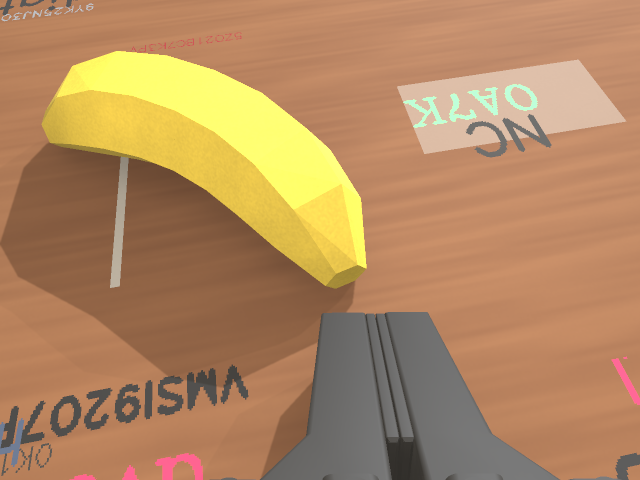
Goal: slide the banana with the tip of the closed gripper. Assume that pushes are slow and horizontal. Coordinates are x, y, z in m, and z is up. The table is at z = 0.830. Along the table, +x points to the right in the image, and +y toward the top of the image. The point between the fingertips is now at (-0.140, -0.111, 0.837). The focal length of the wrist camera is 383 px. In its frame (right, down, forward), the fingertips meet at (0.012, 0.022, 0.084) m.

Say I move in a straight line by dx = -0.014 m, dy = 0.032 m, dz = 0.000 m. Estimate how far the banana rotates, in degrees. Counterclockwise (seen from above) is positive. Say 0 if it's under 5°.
15

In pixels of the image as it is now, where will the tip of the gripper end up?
(312, 215)

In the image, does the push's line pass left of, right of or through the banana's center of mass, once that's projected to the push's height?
Right of it

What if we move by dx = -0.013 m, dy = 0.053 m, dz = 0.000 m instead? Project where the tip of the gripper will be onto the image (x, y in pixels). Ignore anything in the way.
(314, 154)

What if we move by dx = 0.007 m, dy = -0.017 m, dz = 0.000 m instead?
(415, 421)

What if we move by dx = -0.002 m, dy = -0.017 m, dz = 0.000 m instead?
(370, 426)

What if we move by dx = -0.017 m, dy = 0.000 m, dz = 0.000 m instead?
(296, 339)
